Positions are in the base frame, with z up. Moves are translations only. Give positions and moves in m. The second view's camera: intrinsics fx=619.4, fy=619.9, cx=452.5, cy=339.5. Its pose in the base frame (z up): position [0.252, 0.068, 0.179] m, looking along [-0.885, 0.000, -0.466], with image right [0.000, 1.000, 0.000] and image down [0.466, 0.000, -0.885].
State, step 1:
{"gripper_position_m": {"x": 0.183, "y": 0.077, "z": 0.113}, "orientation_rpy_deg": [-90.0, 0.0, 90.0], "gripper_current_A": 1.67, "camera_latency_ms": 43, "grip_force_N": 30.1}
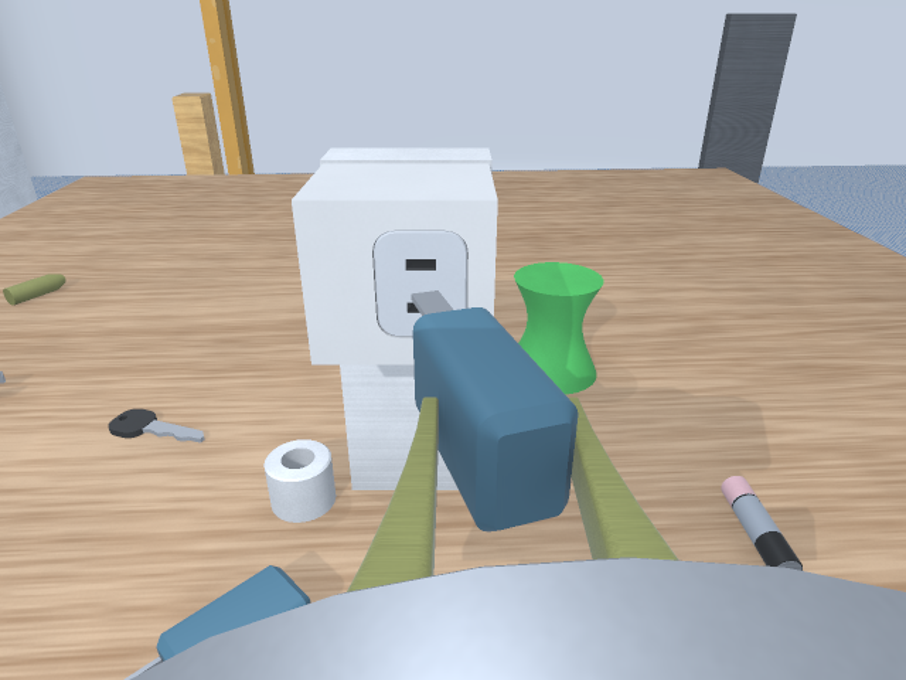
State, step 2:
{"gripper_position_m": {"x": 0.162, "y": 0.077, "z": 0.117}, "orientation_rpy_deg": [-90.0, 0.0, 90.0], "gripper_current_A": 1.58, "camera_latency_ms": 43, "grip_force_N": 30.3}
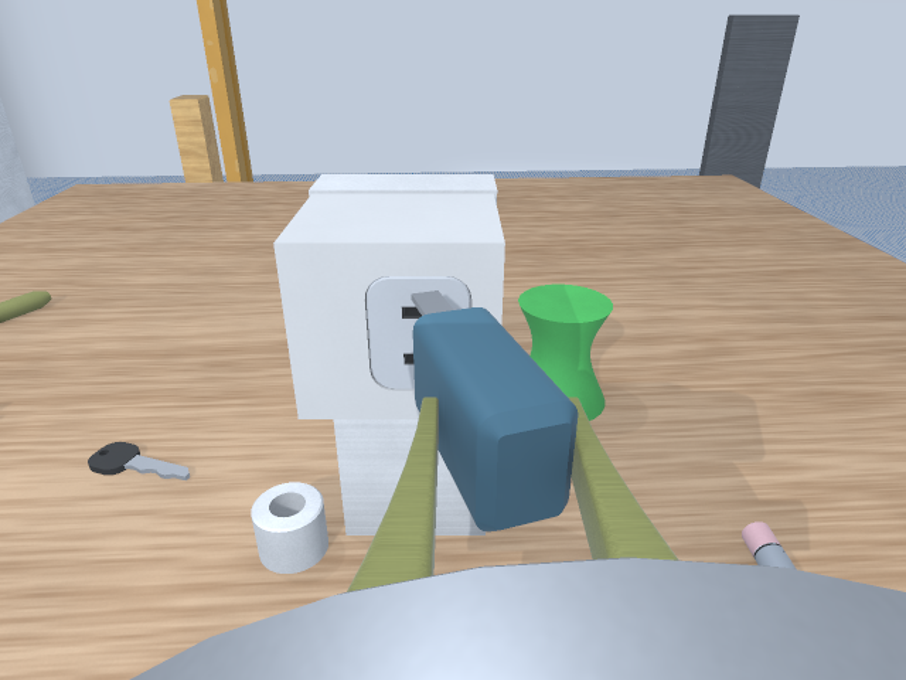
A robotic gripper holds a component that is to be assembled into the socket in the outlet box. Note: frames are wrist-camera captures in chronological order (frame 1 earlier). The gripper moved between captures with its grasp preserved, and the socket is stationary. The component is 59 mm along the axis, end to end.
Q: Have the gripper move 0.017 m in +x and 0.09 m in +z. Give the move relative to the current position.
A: {"x": 0.017, "y": 0.000, "z": 0.090}

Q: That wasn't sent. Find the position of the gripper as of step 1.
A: {"x": 0.183, "y": 0.077, "z": 0.113}
